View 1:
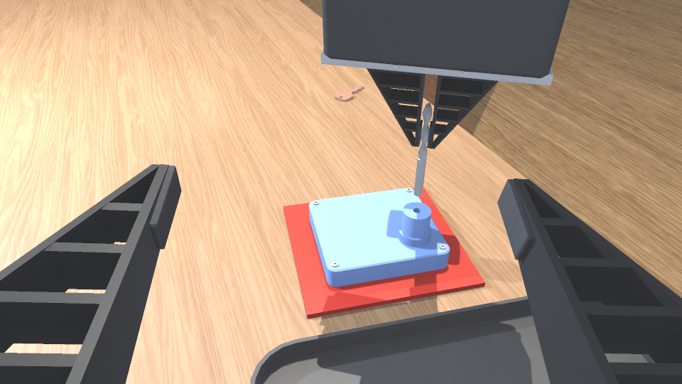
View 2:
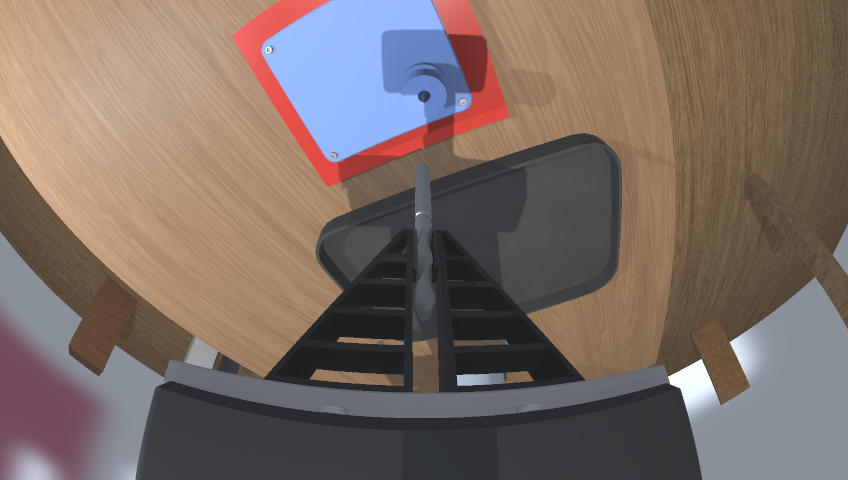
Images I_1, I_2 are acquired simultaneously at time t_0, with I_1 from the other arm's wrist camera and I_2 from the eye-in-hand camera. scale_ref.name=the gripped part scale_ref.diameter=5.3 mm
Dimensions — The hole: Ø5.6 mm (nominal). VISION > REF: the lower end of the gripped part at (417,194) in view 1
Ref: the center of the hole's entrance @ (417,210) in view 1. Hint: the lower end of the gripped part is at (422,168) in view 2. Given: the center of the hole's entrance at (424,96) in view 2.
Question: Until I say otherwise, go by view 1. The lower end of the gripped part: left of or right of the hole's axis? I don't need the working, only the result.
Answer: Left

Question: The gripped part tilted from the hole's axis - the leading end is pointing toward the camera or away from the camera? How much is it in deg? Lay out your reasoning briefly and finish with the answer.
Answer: If it were straight, the gripped part would be seen about 55° from end-on
It's seen about 50° from end-on
Its rear end leans 55 - 50 = 5° toward the camera, so its leading end points away from the camera
Answer: Away, 5°

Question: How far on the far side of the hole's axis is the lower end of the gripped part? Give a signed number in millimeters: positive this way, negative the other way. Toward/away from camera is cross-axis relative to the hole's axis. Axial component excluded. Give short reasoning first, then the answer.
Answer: View 1: leading end at (417,194), hole at (417,210)
View 2: leading end at (422,168), hole at (424,96)
Let g be the gap along the axis, d the offset away from view 1's camera, and s the offset to the right in view 1
s ≈ -0.8 mm
In view 1 it looks 10.1 mm out along the axis: 0.8 g + 0.6 d = 10.1
In view 2 it looks 27.7 mm out along the axis: 0.26 g - 0.96 d + 0.1 s = 27.7
Solving: g = 28.5 mm, d = -21.2 mm
Answer: -21.2
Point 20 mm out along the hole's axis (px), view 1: (420,186)
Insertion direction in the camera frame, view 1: [0.00, 0.82, 0.58]
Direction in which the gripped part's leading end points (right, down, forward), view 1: [0.01, 0.77, 0.64]
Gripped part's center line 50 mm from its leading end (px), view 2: (424,272)
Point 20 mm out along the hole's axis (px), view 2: (425,109)
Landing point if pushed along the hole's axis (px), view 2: (421,139)
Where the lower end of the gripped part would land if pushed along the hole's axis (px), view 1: (413,229)
